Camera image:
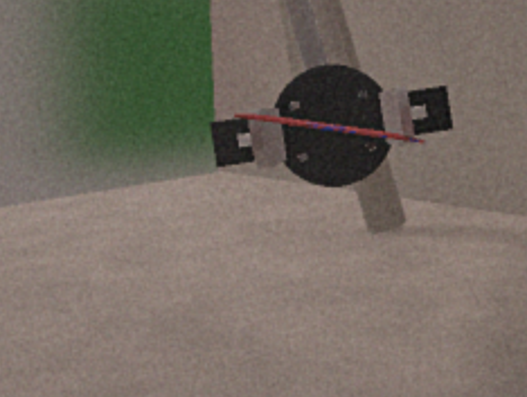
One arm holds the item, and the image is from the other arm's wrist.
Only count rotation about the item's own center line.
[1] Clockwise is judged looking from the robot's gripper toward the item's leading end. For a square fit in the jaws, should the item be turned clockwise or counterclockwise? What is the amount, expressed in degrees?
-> clockwise, 17 degrees
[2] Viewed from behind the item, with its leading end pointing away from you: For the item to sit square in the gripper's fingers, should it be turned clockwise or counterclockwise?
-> clockwise
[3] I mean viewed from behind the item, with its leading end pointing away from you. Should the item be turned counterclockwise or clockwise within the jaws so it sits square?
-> clockwise
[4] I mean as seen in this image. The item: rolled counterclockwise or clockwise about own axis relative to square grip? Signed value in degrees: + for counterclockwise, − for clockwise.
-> -17
